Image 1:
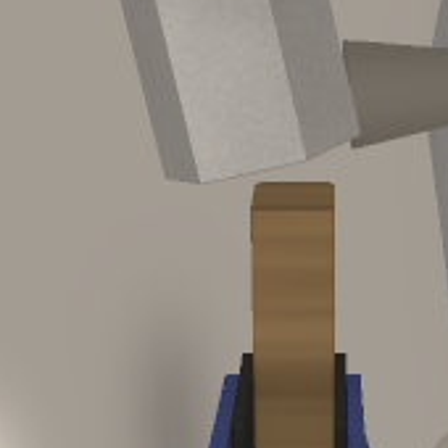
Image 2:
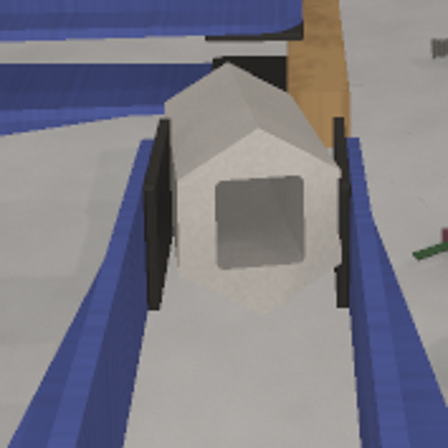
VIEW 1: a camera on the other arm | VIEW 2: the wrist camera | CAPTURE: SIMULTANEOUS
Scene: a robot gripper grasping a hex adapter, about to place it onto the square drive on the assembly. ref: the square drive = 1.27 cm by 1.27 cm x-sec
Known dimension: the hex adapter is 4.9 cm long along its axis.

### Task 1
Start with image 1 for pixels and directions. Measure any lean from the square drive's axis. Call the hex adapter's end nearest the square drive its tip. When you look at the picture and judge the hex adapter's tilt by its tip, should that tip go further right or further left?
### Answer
The tip should go further left.
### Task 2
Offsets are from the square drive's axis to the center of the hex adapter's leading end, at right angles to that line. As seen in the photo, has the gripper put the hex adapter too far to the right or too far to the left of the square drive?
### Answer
It has put it too far to the left.
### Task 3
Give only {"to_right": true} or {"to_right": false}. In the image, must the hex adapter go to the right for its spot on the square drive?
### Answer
{"to_right": true}
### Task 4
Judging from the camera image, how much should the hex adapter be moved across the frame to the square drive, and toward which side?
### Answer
4.5 mm toward the right
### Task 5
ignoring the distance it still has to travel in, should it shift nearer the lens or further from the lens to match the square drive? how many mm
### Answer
further from the lens, 17.4 mm
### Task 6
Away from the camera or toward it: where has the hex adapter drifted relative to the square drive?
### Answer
Toward it
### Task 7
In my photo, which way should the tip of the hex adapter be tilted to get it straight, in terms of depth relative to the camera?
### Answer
Away from the camera
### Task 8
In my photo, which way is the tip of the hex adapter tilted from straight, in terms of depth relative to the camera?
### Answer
Toward the camera
